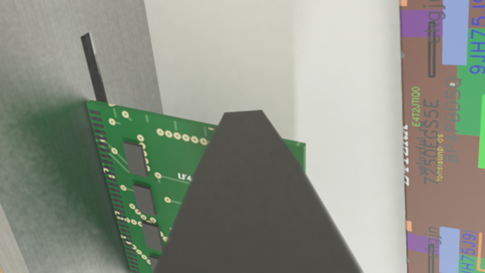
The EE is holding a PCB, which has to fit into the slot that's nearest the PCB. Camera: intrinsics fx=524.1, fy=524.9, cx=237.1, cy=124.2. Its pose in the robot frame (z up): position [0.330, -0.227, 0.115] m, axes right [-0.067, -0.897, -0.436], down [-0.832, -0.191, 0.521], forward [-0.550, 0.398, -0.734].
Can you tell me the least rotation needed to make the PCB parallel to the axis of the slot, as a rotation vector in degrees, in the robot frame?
[-1, 0, 0]
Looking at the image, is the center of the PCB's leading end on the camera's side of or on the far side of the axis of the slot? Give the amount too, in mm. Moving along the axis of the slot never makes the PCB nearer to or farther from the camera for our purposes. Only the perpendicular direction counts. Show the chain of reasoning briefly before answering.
Leading end at (112, 196), slot at (112, 143)
Gap along the axis ≈ 0.2 mm
Pushed straight in, it lands at (112, 196)
Its miss has a component of 15.3 px away from the camera
Scale that way ≈ 2.06 px/mm
Offset = 15.3 / 2.06 = 7.4 mm
Answer: far side, 7.4 mm
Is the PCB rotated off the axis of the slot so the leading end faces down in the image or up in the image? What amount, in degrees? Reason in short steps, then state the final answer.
Leading end at (112, 196)
10 mm back along its center line: (141, 204)
If it were straight, that would be at (140, 205)
The difference has a component of 0.6 px up in the image
At about 3.61 px/mm, that's 0.6 / 3.61 = 0.2 mm
Its tail end leans asin(0.2 / 10) = 1° that way, so its leading end points down in the image
Answer: down, 1 deg
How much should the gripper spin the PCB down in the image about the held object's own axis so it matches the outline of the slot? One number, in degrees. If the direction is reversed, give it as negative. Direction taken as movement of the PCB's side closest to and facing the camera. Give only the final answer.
0
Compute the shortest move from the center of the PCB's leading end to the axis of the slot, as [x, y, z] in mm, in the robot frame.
[15.2, 0.0, -5.1]
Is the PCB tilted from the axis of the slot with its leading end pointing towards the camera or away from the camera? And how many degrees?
towards, 1 deg
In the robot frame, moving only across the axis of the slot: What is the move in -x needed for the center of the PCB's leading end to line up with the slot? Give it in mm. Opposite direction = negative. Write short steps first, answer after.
Move down in the image ≈ -14.3 mm, along [-0.69, 0.00, 0.72]
Move away from the camera ≈ -7.4 mm, along [-0.72, 0.00, -0.69]
x: -14.3 × -0.69 + -7.4 × -0.72 = 15.2 mm
Answer: -15.2
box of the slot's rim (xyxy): [81, 32, 136, 232]
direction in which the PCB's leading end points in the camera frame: [-0.91, -0.18, 0.38]
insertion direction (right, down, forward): [-0.90, -0.19, 0.40]
